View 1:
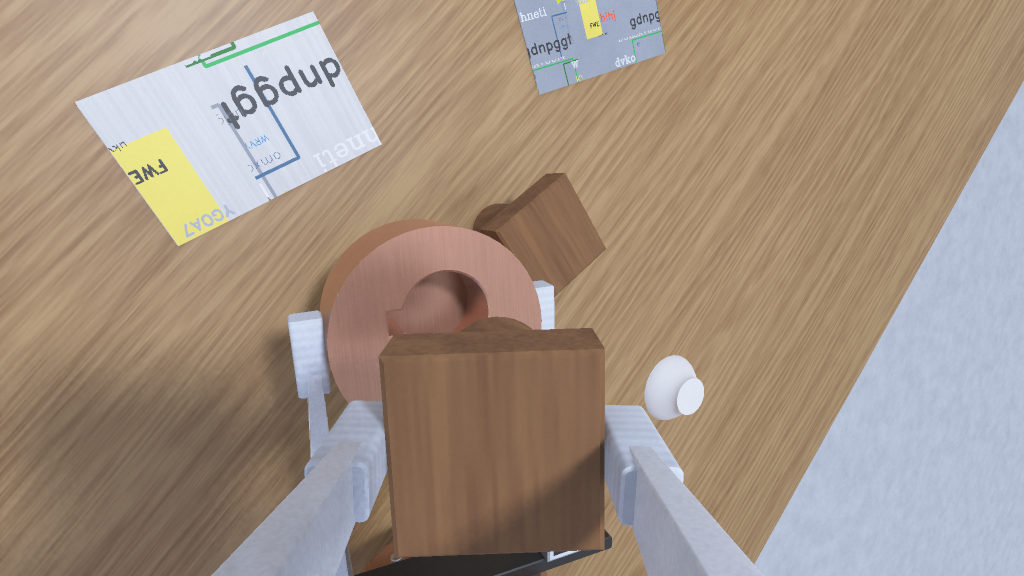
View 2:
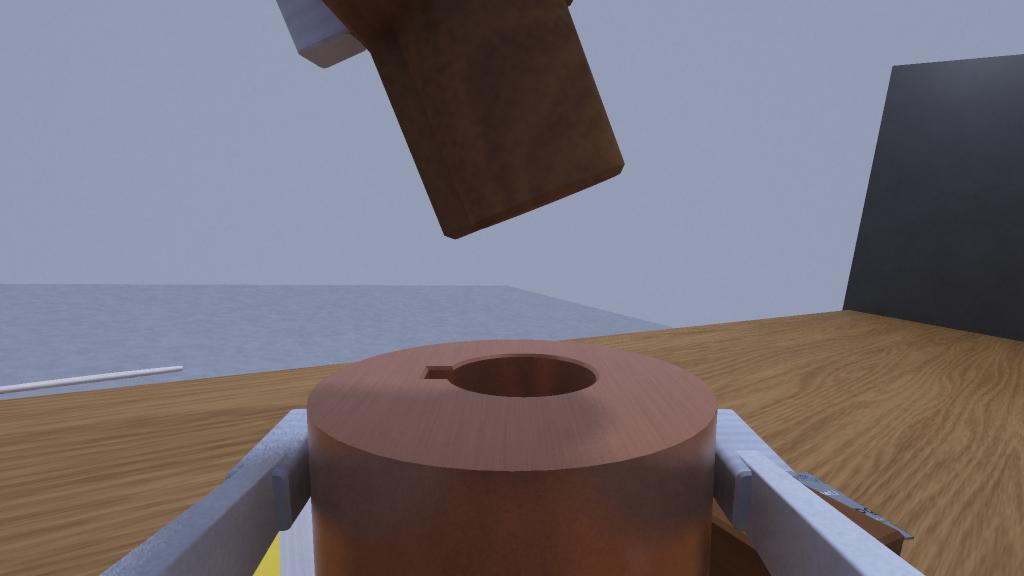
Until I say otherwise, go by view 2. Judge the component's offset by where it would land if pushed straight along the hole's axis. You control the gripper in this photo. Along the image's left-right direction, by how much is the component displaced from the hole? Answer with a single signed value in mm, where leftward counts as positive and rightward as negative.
-4.7 mm
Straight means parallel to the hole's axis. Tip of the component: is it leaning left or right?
Right.
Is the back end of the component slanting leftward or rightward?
It slants leftward.
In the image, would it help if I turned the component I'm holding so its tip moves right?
No
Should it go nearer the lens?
No
